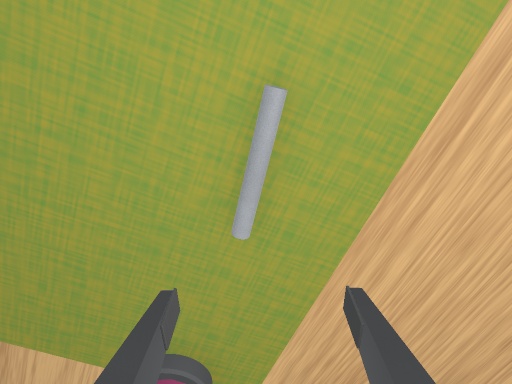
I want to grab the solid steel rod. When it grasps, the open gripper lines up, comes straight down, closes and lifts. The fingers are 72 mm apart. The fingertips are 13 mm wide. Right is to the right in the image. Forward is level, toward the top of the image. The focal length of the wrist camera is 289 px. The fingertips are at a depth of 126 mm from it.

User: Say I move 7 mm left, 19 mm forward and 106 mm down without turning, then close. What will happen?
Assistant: The fingers miss it, and close on air.

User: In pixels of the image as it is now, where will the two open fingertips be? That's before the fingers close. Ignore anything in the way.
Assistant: [201, 173] and [298, 172]

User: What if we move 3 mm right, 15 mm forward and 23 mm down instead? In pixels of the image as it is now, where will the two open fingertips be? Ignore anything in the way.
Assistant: [192, 240] and [341, 238]

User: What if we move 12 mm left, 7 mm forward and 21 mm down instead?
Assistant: [164, 256] and [310, 254]
